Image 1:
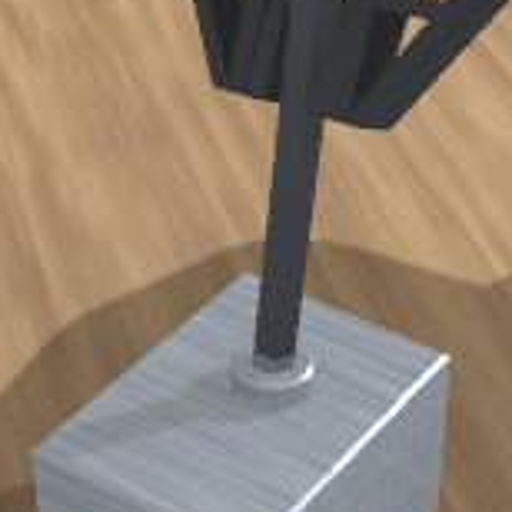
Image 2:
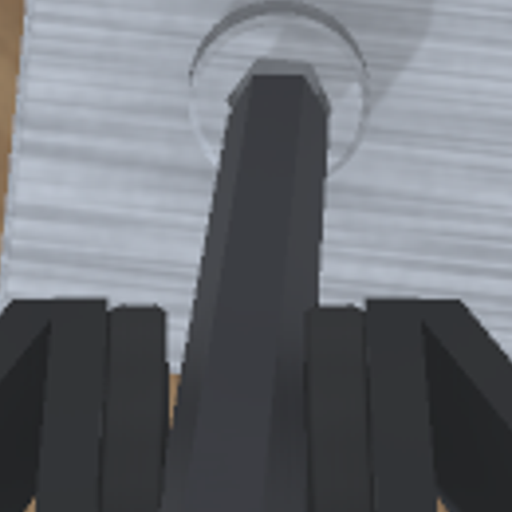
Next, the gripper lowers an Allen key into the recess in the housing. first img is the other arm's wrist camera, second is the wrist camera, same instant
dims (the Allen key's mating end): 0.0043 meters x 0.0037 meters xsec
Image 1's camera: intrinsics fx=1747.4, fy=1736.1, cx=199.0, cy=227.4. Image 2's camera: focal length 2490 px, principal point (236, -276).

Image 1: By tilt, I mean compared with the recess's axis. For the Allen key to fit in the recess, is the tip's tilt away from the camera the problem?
No
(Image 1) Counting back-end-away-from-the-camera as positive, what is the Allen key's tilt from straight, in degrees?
2.1 degrees
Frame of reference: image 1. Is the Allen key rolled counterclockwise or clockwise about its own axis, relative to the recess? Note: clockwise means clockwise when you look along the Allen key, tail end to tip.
counterclockwise
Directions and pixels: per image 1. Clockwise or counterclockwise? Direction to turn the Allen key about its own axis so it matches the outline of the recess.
clockwise
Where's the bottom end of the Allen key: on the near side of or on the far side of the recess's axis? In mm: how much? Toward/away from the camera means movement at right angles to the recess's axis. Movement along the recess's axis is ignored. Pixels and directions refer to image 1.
0.1 mm to the far side
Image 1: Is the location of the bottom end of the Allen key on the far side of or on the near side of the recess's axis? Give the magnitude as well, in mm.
0.1 mm to the far side
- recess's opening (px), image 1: (273, 359)
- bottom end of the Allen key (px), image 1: (274, 348)
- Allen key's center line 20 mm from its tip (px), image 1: (295, 165)
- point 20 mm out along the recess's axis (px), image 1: (274, 181)
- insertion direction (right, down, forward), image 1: [0.02, 0.82, 0.58]
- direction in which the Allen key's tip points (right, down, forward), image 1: [-0.07, 0.83, 0.55]
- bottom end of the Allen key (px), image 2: (278, 115)
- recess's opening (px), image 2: (279, 105)
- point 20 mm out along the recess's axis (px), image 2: (289, 256)
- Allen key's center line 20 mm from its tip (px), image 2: (254, 311)
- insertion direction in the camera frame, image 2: [0.00, -0.11, 0.99]
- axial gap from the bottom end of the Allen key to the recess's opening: 1.3 mm
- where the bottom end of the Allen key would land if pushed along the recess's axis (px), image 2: (278, 107)
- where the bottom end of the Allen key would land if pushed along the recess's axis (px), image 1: (274, 359)
